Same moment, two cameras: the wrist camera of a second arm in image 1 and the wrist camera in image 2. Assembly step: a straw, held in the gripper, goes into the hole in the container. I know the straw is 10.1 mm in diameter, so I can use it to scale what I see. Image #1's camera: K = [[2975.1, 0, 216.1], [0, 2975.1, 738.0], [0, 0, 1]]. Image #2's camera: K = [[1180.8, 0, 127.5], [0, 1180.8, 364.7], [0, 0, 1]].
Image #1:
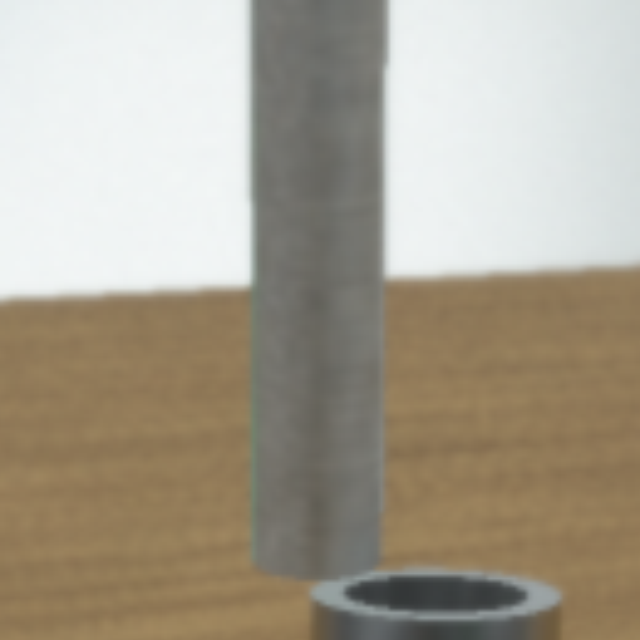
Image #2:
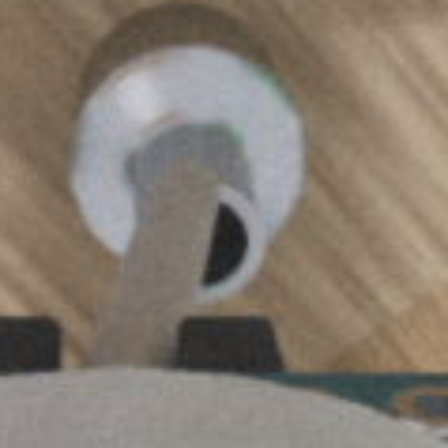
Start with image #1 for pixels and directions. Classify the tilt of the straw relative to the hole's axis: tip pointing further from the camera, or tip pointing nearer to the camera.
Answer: Further
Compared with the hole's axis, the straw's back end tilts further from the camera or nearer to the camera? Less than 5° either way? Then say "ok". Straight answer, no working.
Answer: Nearer
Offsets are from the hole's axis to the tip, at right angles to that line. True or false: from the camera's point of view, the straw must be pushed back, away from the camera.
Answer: True
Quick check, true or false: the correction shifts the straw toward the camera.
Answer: False
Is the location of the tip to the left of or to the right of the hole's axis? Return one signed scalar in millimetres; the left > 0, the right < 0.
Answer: 9
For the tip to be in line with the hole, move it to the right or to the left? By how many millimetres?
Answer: 9 mm right
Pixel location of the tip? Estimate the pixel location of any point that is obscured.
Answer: (317, 559)
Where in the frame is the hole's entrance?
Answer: (435, 593)
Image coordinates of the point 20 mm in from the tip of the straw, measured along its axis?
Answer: (317, 306)
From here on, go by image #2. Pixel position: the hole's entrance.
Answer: (200, 243)
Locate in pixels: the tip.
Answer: (185, 191)
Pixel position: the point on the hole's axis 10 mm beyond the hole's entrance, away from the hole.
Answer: (204, 268)
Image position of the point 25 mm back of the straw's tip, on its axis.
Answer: (166, 256)
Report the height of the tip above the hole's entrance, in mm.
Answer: 3
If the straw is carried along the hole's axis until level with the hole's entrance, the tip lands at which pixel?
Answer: (184, 185)
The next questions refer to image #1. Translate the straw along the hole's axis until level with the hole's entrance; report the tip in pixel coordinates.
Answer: (316, 595)
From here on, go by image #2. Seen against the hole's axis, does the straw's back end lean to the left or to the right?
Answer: Left
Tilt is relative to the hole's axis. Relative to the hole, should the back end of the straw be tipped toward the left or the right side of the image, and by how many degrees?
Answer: Toward the right side, 8 degrees
